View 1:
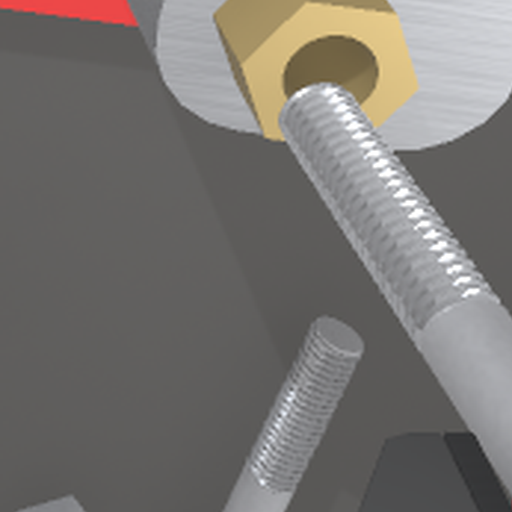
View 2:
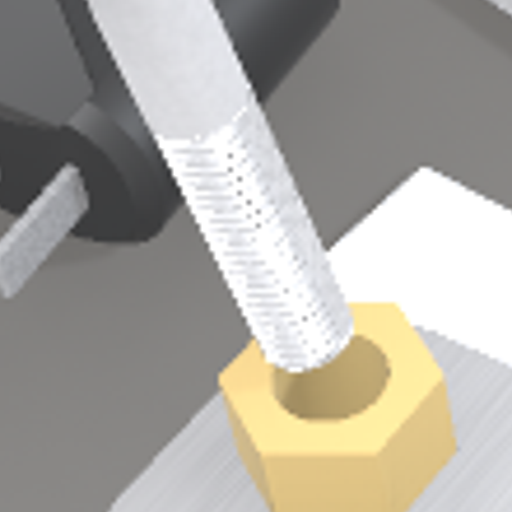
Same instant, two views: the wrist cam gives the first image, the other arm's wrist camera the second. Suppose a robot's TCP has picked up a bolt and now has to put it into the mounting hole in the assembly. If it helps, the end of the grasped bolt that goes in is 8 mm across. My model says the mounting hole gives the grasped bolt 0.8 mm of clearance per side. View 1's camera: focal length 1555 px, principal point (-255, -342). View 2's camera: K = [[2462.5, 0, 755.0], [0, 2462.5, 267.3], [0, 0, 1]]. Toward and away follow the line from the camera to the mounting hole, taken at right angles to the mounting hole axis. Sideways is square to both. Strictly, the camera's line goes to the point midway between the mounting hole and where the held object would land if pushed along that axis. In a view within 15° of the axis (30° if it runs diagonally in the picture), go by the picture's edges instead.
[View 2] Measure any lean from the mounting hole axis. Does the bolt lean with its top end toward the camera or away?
toward
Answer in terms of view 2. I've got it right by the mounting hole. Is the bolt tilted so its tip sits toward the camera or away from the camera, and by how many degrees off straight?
Tip away from the camera, 2°
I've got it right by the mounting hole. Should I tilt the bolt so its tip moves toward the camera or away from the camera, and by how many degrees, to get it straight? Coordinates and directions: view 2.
Tip toward the camera, 2°
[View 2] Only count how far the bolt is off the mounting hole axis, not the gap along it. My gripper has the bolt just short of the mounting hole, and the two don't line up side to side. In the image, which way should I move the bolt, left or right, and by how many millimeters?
Right, 1 mm
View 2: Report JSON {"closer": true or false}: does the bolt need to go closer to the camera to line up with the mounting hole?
{"closer": true}
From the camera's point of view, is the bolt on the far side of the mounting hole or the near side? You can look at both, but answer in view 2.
The far side
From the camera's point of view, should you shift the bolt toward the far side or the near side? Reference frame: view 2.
The near side
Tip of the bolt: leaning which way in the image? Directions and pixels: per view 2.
Right
